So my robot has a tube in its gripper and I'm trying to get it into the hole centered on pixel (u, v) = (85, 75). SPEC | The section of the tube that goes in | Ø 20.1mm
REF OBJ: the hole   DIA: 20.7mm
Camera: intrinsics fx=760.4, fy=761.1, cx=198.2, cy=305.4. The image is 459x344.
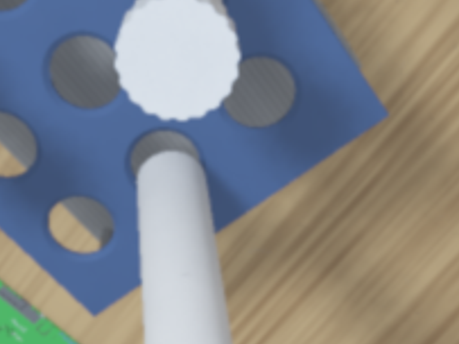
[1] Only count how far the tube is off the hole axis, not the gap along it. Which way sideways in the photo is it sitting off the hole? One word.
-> right

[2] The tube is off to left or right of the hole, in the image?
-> Right

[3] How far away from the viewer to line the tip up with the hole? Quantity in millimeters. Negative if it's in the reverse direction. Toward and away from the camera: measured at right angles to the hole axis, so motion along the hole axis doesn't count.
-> -24

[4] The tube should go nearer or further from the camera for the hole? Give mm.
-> Nearer, 24 mm.

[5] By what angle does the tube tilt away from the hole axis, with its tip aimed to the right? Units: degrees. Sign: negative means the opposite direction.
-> -7

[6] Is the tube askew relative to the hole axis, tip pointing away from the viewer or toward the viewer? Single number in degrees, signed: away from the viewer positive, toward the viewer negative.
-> -7

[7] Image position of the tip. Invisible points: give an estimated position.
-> [171, 179]

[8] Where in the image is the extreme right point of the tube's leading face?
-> [200, 183]

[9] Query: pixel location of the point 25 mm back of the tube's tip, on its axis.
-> [176, 230]

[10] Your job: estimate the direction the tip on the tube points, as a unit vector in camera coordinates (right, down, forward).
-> [-0.09, -0.68, 0.73]

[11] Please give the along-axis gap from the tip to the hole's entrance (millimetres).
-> 3

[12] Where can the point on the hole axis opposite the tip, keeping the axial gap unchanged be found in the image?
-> [84, 79]

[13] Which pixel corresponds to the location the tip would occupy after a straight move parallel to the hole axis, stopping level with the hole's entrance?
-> [171, 174]
